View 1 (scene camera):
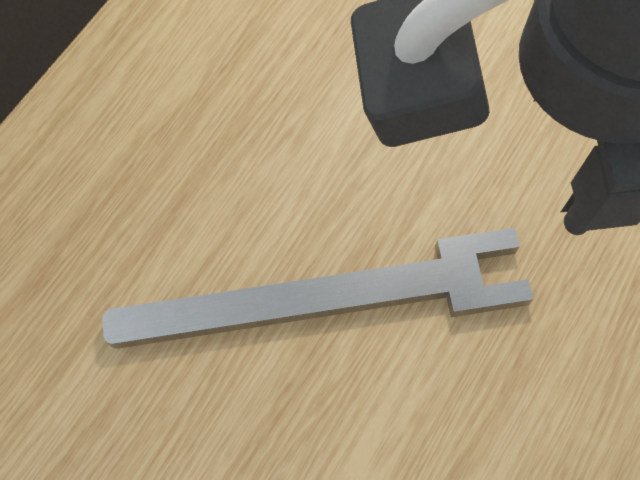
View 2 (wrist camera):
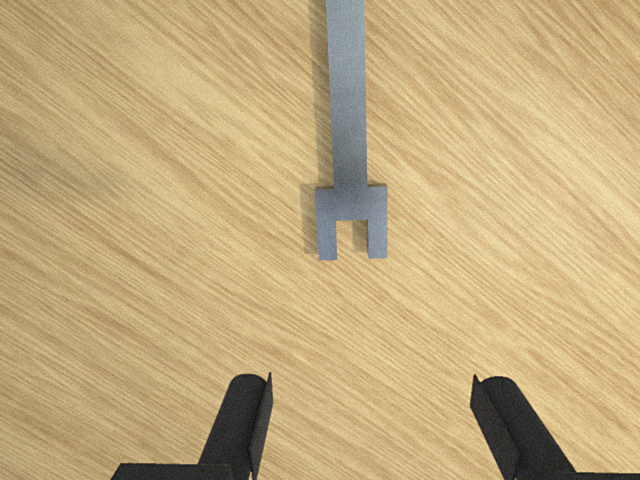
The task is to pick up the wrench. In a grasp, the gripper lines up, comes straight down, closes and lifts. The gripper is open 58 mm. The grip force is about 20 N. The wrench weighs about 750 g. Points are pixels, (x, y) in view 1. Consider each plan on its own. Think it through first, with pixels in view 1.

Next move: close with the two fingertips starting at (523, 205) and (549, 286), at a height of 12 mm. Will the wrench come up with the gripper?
Way in: clear.
Between the pads: nothing. They close 5 mm to the side of it.
Answer: No

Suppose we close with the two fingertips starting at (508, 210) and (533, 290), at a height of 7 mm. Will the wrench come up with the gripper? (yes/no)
Way in: a finger hits the wrench at (527, 289).
Answer: no

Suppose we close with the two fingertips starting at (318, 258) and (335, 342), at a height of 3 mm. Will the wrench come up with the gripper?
Way in: clear.
The fingers overlap it by 10 mm from their tips.
Width at the pads: 22 mm
Once gripped, the pads press on it head-on.
Weight: about 750 g
Center of mass: (336, 294), 7 mm horizontally from the middle of where it's gripped
The pads can hold that.
Answer: Yes

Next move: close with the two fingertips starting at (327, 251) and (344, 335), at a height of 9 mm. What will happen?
Way in: clear.
The fingers overlap it by 4 mm from their tips.
Width at the pads: 22 mm
Once gripped, the pads press on it head-on.
Weight: about 750 g
Center of mass: (336, 294), 0 mm horizontally from the middle of where it's gripped
The pads can hold that.
Answer: It's held firmly, and lifts cleanly.
